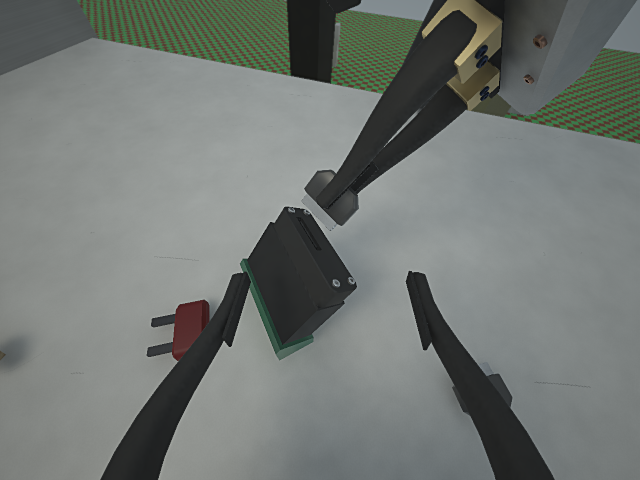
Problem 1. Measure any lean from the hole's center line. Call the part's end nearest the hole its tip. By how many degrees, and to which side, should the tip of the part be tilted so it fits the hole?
3° to the right
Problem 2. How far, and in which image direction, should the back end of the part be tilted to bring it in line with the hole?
3° to the left
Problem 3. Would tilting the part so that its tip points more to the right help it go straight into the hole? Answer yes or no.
yes
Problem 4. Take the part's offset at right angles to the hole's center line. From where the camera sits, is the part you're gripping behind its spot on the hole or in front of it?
Behind
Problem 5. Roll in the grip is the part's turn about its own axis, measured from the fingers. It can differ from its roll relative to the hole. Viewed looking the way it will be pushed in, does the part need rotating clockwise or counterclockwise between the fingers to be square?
clockwise
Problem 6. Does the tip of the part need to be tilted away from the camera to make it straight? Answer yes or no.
yes
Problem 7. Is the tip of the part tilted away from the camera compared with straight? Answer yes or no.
no
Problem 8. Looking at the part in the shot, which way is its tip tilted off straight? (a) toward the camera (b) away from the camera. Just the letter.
a
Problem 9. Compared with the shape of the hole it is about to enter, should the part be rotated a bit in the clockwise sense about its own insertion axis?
Yes
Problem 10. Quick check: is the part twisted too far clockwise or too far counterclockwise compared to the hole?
counterclockwise
